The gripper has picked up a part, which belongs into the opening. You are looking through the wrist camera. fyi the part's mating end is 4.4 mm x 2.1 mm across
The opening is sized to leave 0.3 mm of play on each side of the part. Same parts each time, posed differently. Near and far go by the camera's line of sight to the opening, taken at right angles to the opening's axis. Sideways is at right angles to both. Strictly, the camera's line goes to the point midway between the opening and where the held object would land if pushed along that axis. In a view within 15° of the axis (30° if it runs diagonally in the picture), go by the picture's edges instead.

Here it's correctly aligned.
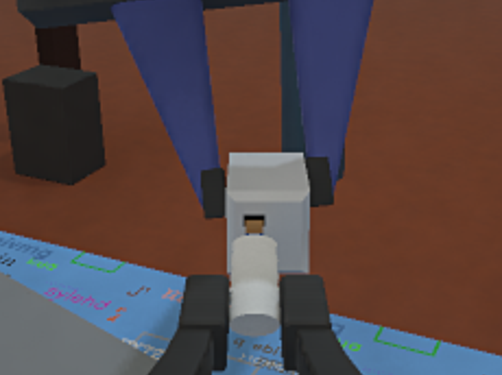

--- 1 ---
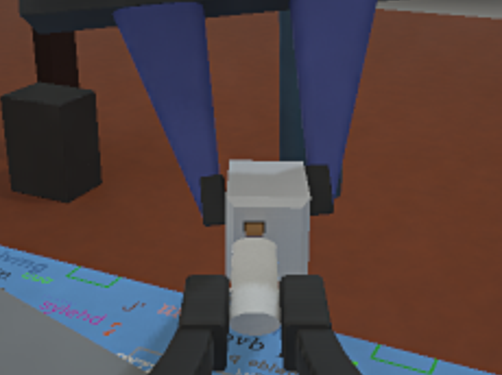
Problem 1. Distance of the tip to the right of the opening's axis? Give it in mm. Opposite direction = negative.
0
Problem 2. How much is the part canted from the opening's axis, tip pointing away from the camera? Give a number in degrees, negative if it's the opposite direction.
0
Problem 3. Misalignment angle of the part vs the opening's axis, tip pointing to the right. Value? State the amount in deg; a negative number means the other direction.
0

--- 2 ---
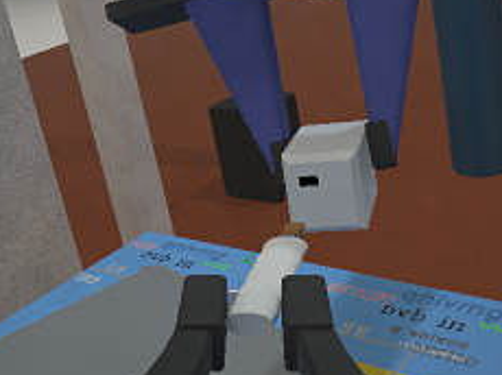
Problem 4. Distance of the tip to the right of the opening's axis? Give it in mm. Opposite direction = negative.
2
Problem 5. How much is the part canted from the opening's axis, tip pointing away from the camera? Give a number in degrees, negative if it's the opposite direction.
0
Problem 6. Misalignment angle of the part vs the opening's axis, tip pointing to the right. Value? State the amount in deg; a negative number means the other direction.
0

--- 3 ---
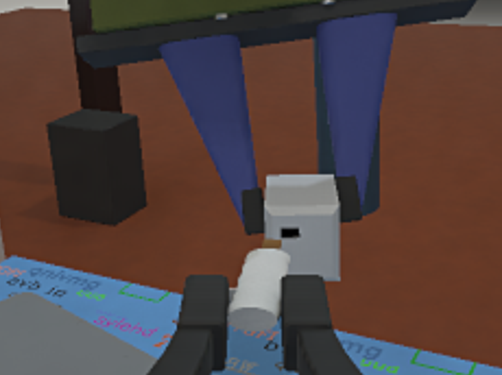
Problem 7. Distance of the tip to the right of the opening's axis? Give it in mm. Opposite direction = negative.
-5
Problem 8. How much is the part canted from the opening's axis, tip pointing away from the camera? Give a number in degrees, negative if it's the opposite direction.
4
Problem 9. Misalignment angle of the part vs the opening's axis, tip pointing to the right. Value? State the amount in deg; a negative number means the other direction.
4

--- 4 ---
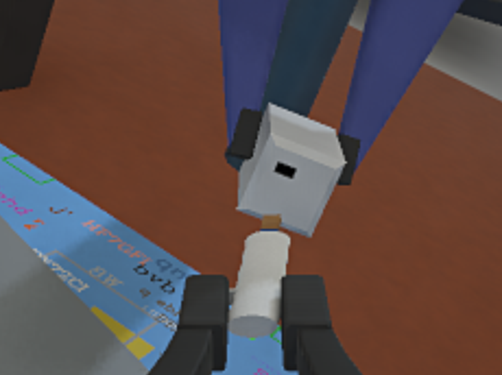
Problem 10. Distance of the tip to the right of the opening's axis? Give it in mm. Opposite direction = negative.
-4
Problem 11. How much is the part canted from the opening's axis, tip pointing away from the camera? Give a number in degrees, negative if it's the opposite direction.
-2
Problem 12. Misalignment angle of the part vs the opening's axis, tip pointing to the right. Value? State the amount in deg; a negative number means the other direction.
6

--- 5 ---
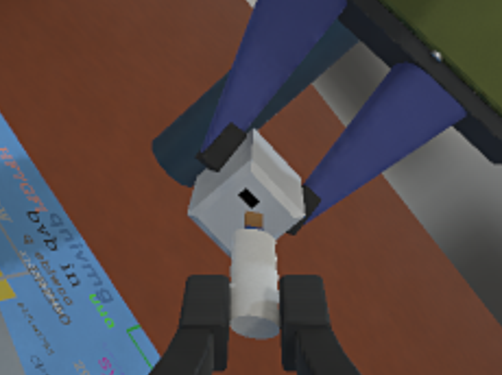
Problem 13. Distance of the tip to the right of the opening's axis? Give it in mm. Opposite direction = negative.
1
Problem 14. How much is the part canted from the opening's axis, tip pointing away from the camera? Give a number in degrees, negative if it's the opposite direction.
-4
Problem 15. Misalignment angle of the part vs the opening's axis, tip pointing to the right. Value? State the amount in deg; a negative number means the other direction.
-2
